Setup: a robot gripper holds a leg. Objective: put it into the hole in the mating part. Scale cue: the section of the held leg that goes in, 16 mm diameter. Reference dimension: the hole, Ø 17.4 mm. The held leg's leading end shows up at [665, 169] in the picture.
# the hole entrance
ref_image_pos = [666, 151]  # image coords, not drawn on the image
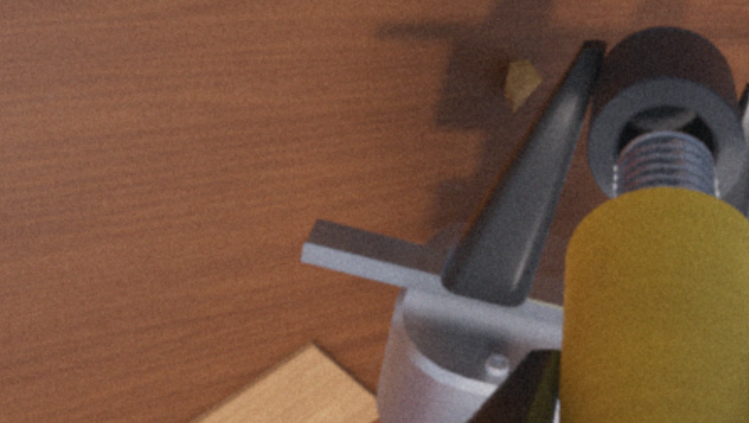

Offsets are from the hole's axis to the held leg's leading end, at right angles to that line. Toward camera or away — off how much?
6.8 mm toward the camera.
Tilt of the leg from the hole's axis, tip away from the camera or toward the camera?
Toward
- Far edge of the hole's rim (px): [667, 194]
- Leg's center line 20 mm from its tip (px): [665, 253]
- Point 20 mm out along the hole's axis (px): [667, 209]
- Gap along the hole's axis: 19.4 mm
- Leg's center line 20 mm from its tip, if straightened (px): [667, 237]
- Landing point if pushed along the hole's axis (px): [664, 116]
